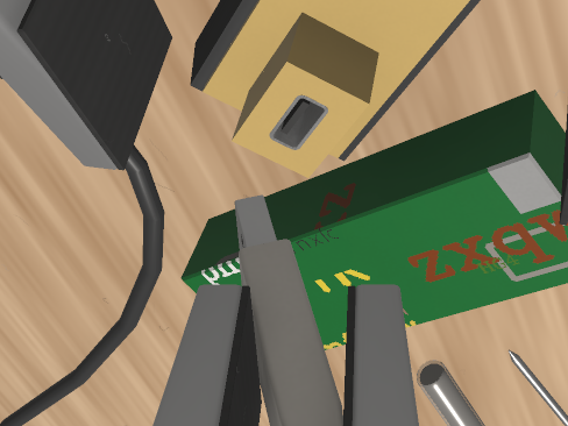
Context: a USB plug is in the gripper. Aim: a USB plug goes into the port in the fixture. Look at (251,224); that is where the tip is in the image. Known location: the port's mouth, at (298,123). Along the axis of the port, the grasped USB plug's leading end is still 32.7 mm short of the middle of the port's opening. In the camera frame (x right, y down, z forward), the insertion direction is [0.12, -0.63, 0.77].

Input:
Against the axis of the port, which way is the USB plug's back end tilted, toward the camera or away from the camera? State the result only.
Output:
toward
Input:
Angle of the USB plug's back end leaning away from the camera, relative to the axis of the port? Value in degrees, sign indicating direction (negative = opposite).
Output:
-11
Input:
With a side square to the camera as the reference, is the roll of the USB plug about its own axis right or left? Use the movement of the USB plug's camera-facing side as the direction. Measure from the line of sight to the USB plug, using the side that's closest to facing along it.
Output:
right
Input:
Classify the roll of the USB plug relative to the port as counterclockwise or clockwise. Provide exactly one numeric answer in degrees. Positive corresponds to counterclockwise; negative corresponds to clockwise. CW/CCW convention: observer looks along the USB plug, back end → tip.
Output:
29
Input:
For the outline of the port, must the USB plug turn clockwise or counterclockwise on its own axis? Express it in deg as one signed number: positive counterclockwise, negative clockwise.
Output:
-29
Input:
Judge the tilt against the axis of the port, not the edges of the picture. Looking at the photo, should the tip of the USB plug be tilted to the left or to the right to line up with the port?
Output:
To the right.
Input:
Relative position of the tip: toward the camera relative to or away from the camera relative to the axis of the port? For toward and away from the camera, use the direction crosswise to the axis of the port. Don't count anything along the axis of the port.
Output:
toward
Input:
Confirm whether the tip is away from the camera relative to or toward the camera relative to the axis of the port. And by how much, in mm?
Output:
8.4 mm toward
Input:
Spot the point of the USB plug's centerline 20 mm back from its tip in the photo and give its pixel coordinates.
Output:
(278,324)
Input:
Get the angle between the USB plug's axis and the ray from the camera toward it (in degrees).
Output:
46
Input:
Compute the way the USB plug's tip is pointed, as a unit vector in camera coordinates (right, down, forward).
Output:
[-0.30, -0.55, 0.78]
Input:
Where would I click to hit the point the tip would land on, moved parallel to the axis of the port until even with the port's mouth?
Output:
(291,87)
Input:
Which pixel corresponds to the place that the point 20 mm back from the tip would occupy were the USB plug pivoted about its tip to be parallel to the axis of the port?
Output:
(218,335)
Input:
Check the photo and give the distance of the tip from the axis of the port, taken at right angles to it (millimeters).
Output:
9.0
